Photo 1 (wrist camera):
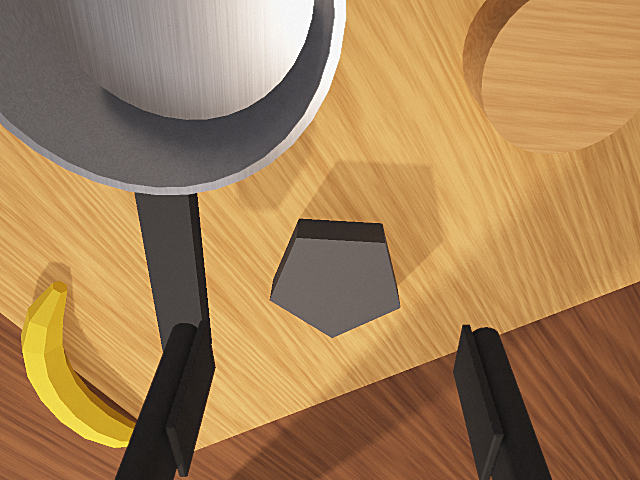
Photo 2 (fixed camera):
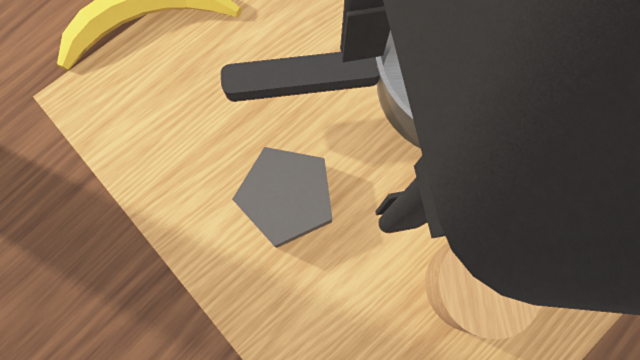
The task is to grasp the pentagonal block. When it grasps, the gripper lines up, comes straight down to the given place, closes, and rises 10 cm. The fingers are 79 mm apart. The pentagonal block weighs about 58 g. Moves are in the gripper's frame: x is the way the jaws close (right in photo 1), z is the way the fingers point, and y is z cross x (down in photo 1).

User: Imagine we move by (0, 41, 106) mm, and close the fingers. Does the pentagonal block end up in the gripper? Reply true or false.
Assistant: true

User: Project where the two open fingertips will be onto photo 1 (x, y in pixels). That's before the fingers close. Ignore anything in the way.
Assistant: (262, 254) and (408, 256)

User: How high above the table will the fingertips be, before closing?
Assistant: 9 mm
